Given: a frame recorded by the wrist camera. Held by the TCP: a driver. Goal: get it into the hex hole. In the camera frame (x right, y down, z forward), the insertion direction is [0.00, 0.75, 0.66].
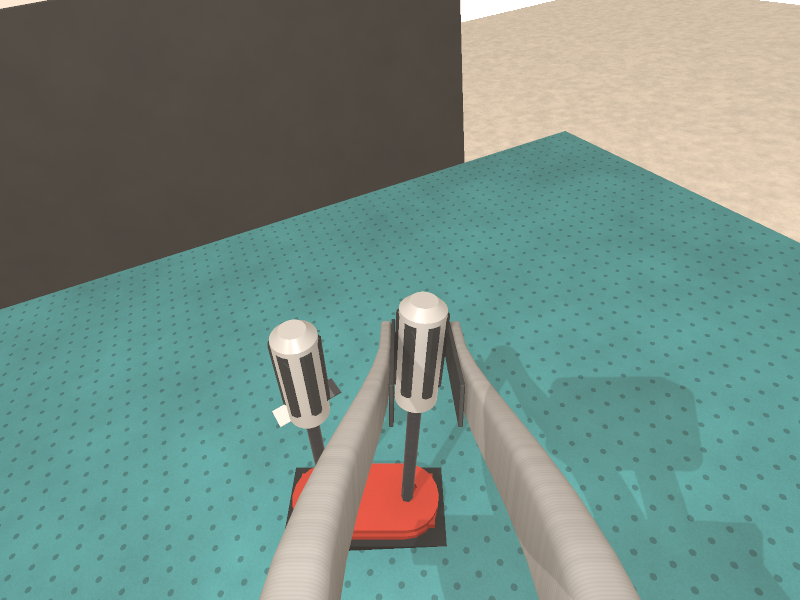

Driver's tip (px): (406, 497)
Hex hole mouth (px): (410, 486)
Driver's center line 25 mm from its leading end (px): (410, 461)
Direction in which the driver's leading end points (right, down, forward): [-0.04, 0.81, 0.59]
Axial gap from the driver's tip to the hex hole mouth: 3 mm
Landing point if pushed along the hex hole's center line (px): (406, 500)
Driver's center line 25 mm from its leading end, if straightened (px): (407, 467)
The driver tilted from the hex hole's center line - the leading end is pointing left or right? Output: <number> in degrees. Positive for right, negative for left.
-2
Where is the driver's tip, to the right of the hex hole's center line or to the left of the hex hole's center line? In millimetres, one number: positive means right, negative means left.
-1
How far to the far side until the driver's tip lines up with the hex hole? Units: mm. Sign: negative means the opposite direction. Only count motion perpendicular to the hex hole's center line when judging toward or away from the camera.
6
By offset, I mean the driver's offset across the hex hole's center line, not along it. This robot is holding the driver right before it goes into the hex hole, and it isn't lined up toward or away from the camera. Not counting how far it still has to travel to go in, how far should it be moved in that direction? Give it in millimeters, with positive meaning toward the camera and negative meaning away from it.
-6 mm
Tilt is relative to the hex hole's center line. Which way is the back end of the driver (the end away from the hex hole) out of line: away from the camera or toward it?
Away from the camera
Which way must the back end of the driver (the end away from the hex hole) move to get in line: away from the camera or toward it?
Toward it
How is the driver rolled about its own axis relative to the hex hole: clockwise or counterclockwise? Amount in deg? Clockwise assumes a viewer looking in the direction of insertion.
11° clockwise
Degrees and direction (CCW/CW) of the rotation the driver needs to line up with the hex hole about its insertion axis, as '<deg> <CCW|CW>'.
11 CCW
